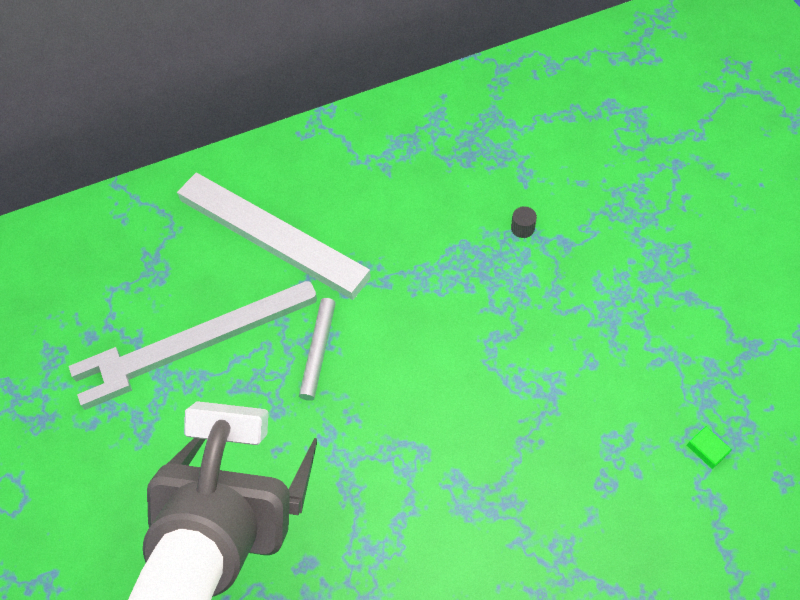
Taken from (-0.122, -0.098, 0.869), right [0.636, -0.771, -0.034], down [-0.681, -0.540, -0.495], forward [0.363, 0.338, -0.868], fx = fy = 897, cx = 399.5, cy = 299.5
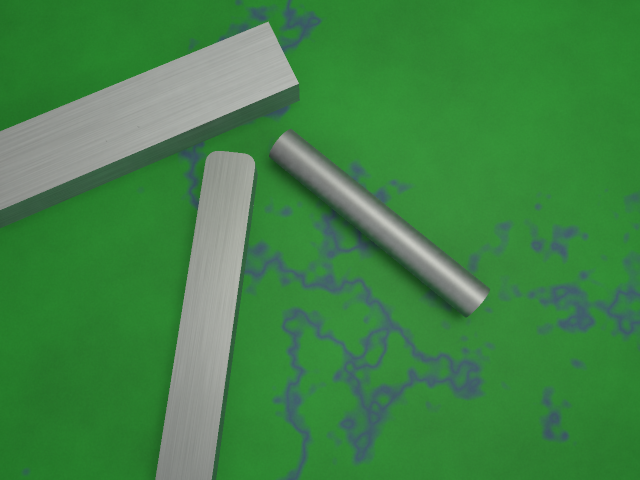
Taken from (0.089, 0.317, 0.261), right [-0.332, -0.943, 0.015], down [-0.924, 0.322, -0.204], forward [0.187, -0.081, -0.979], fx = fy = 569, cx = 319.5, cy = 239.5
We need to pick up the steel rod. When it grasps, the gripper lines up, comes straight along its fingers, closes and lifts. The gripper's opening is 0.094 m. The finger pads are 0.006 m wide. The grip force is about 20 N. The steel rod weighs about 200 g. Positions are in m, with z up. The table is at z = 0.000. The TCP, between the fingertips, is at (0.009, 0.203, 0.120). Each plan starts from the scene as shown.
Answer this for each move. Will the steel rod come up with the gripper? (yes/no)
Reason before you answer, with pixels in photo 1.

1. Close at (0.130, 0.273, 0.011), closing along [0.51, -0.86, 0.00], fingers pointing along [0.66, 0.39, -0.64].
Open fingertips: (267, 343) and (353, 354)
Their height above the table: 0.011 m
Way in: clear.
The fingers overlap it by 0.013 m from their tips.
Width at the pads: 0.016 m
Once gripped, the pads press on it about 10° from head-on.
Weight: about 200 g
Center of mass: (317, 348)
The pads can hold that.
Answer: yes

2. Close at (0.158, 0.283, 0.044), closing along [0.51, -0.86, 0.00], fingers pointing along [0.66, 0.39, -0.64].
Open fingertips: (273, 306) and (360, 316)
Their height above the table: 0.044 m
Way in: clear.
Between the pads: nothing. They close 0.033 m to the side of it.
Answer: no

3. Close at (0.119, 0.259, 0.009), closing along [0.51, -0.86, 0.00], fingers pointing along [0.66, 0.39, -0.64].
Open fingertips: (270, 359) and (356, 370)
Their height above the table: 0.009 m
Way in: clear.
The fingers overlap it by 0.016 m from their tips.
Width at the pads: 0.016 m
Once gripped, the pads press on it head-on.
Weight: about 200 g
Center of mass: (317, 348)
The pads can hold that.
Answer: yes
